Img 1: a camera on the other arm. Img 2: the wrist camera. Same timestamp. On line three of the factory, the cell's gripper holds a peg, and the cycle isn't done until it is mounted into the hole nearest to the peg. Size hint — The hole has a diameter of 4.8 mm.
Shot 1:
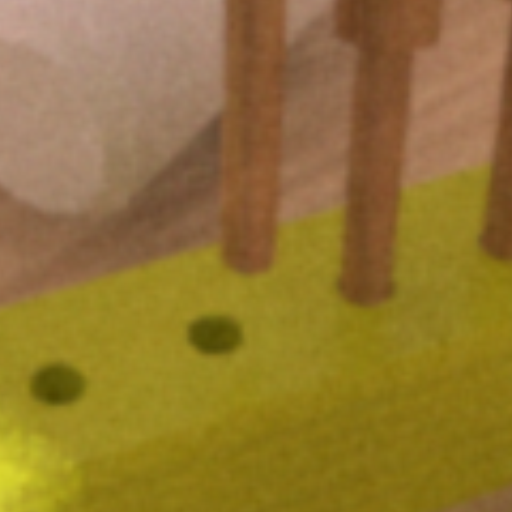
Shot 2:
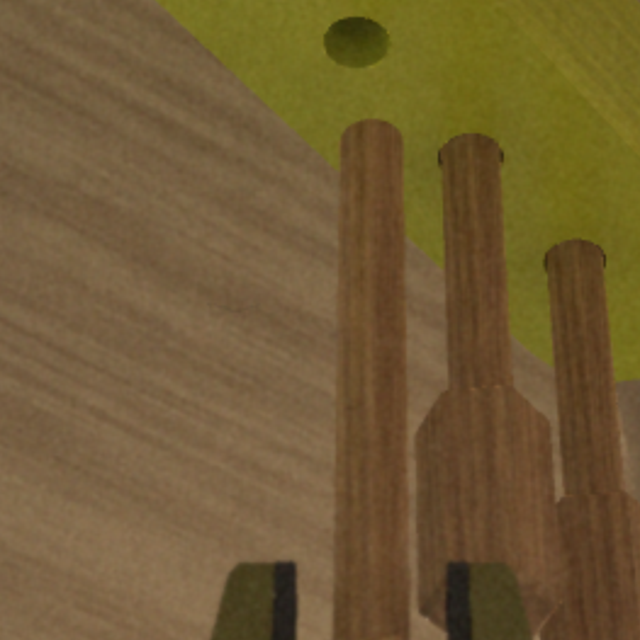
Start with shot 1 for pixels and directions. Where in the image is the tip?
(248, 259)
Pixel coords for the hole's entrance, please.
(215, 333)
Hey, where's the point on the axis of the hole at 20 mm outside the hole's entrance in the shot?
(219, 146)
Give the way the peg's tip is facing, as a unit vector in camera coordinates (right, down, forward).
[-0.05, 0.69, 0.72]
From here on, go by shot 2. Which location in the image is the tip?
(371, 138)
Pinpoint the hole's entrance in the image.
(356, 43)
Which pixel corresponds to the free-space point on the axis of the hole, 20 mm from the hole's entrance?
(354, 232)
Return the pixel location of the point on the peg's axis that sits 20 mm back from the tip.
(371, 340)
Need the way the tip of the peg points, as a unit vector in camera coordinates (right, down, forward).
[0.01, -0.74, 0.67]
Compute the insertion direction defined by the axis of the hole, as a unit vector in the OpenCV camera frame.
[0.01, -0.74, 0.67]
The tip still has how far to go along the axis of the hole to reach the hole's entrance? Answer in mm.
7.8 mm
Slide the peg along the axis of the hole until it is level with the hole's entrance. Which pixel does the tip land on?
(371, 68)
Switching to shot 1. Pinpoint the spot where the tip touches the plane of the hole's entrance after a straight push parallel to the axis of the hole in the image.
(246, 329)
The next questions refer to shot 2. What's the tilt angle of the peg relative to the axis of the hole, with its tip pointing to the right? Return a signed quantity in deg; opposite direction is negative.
0
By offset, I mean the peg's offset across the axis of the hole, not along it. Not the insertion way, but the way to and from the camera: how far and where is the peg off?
2.3 mm too far from the camera
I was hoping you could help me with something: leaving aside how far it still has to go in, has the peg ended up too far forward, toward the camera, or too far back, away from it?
back
